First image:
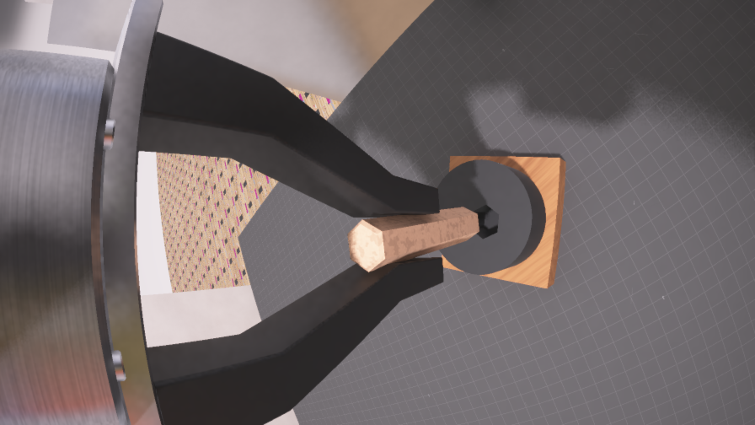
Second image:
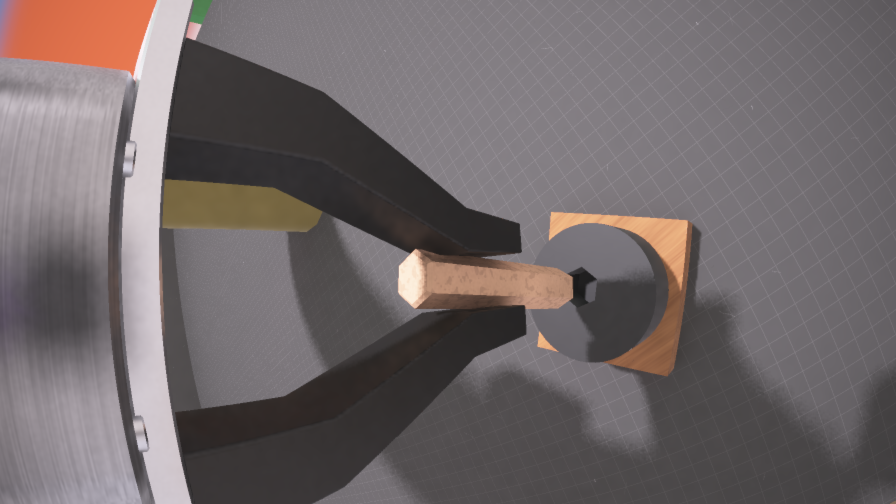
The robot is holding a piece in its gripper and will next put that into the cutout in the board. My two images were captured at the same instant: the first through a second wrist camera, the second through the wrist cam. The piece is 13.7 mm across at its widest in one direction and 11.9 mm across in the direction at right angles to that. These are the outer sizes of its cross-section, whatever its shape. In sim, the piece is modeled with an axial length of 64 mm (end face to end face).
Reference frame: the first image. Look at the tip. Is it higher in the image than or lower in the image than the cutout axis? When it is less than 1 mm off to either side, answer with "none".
none

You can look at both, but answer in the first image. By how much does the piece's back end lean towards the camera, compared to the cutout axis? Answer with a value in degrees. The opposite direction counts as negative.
+4

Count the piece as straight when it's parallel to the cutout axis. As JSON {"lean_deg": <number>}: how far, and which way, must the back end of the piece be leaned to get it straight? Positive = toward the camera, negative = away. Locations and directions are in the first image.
{"lean_deg": -4}

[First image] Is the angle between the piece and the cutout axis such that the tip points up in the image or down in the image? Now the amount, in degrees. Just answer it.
5° up

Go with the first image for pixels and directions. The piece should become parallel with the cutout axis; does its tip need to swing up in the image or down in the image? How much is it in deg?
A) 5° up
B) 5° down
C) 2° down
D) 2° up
B

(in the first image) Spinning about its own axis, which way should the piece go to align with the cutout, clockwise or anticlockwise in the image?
It should go clockwise.

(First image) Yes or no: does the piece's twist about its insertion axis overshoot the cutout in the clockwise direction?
No

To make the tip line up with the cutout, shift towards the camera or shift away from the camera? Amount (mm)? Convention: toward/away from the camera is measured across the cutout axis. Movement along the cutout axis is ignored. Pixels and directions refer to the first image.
0 mm
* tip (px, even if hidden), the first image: [465, 223]
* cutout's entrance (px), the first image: [484, 221]
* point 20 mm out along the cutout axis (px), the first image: [463, 222]
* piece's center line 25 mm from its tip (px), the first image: [436, 230]
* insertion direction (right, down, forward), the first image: [0.68, 0.01, 0.73]
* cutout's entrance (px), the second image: [579, 287]
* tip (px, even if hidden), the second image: [558, 288]
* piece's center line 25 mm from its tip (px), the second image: [515, 285]
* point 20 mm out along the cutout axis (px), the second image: [555, 290]
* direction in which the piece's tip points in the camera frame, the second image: [0.72, 0.09, 0.69]
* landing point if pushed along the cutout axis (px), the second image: [579, 285]
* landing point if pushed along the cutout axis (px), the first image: [484, 223]

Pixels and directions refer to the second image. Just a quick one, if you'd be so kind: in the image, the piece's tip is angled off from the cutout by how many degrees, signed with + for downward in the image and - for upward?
+5°

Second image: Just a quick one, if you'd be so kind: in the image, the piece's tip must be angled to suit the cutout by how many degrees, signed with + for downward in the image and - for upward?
-5°
